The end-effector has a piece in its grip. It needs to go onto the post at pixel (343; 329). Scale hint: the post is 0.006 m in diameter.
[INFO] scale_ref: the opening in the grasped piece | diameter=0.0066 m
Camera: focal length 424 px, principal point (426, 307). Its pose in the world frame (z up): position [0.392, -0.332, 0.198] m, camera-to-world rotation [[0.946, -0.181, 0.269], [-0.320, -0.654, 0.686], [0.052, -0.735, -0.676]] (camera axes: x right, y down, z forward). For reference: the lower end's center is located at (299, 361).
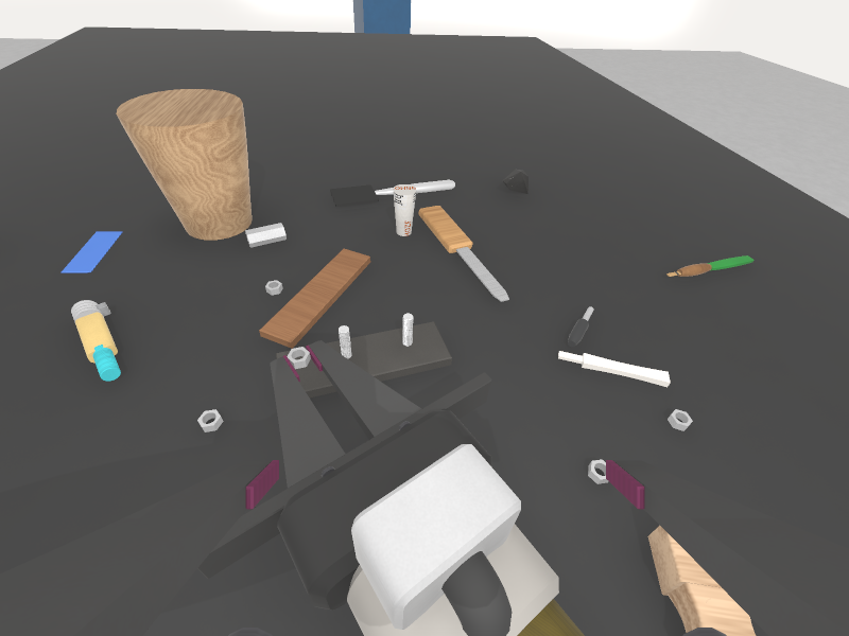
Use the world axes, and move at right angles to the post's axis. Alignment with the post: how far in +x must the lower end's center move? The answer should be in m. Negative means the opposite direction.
0.0253

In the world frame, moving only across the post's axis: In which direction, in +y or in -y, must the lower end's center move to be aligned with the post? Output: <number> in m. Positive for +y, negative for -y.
0.0167

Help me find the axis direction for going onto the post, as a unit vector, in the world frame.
[0.00, 0.00, -1.00]

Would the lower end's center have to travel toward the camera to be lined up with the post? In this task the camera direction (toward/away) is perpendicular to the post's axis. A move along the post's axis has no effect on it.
no

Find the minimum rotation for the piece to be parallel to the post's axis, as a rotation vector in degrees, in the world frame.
[0, 0, 0]

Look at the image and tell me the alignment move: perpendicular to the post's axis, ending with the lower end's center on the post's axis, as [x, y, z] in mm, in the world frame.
[25.3, 16.7, 0.0]
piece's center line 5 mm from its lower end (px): (298, 354)
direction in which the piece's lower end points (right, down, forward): [-0.05, 0.74, 0.68]
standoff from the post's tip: 0.0001 m
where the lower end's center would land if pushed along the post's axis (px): (299, 361)
